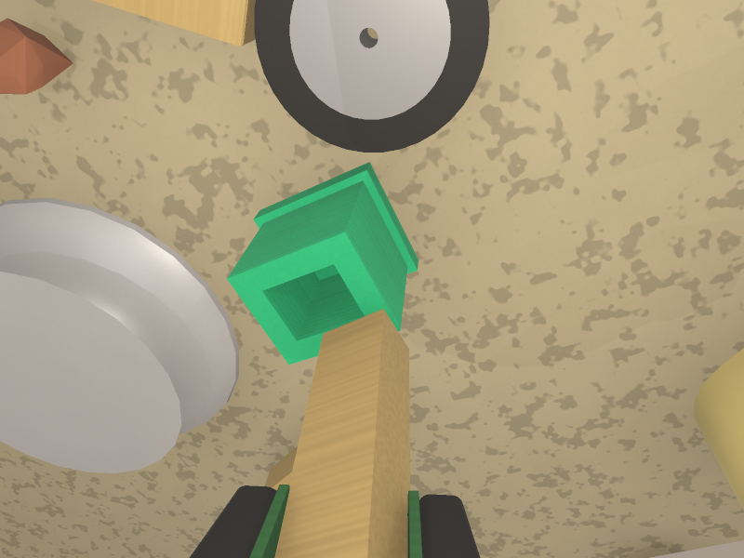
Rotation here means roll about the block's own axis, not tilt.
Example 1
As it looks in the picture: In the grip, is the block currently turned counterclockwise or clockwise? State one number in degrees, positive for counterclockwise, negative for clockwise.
+27.9
